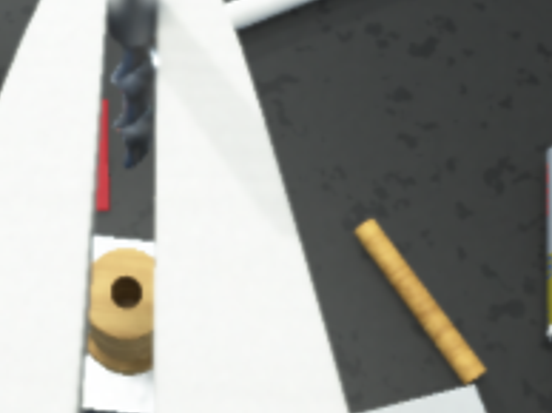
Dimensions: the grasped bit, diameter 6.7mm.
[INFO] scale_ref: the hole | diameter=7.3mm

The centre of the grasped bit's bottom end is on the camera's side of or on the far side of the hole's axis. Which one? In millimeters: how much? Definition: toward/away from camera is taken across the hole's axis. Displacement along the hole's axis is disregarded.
2.3 mm to the far side
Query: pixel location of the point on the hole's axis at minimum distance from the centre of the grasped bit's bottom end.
(120, 164)
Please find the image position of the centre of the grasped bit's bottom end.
(134, 151)
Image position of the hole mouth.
(126, 292)
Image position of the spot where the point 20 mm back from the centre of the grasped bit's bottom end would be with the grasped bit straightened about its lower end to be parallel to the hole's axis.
(133, 99)
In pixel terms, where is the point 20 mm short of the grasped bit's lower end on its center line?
(133, 99)
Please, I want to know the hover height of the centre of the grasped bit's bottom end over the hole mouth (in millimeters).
74.6
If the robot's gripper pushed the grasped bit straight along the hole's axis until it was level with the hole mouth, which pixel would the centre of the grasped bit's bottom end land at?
(136, 281)
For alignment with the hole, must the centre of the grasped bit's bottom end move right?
No
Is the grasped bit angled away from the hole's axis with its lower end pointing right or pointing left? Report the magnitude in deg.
0°
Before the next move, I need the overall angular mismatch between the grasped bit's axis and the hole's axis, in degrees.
0
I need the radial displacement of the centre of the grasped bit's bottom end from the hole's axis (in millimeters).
3.3
